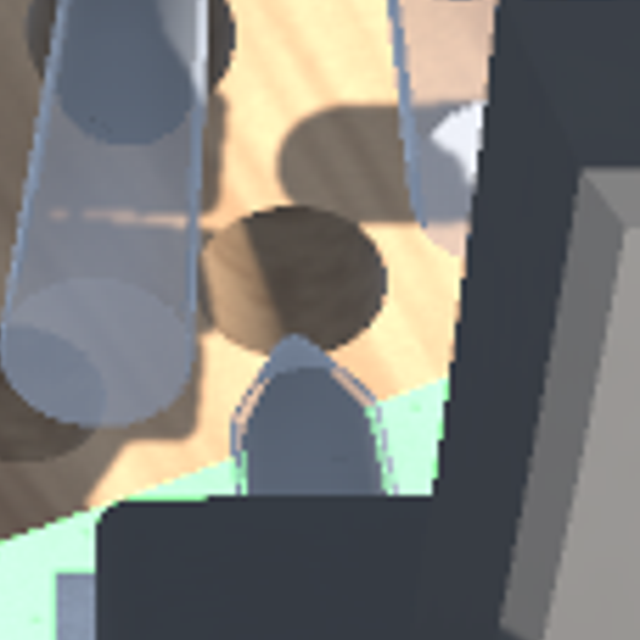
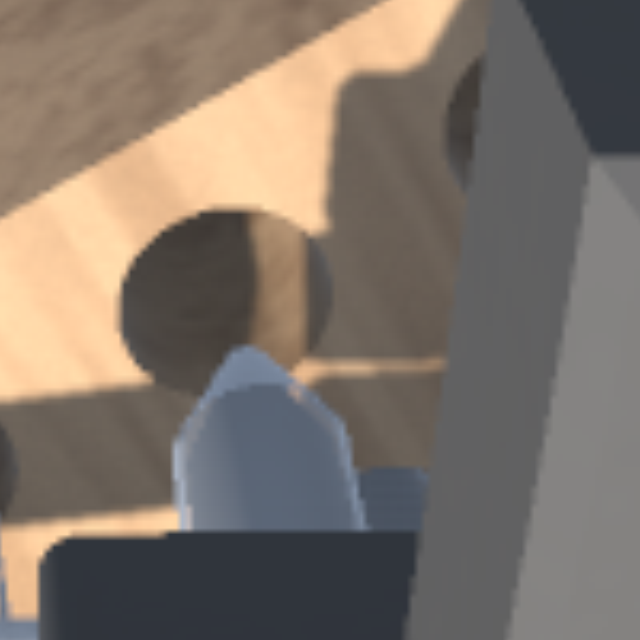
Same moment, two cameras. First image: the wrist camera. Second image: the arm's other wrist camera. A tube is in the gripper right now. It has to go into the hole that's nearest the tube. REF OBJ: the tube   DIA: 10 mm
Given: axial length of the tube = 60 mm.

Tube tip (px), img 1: [293, 349]
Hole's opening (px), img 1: [291, 284]
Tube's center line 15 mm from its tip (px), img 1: [316, 489]
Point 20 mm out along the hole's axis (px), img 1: [294, 474]
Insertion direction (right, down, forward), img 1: [0.08, -0.59, 0.80]
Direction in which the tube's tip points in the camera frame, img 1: [0.00, -0.54, 0.84]
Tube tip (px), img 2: [246, 364]
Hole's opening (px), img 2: [226, 304]
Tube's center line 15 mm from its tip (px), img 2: [271, 524]
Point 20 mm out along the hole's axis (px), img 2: [288, 485]
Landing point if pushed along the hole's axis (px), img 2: [225, 303]
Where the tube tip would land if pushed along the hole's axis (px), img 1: [291, 285]
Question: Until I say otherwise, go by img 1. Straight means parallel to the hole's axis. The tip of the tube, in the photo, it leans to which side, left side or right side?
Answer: left
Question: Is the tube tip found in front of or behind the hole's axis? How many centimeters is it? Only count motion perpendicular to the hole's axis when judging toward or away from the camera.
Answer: 0.0 cm
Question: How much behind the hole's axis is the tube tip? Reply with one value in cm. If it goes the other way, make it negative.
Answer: 0.0
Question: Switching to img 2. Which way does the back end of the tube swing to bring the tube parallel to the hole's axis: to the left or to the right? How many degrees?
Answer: Right, 5.8°
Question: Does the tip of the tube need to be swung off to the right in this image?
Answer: No.
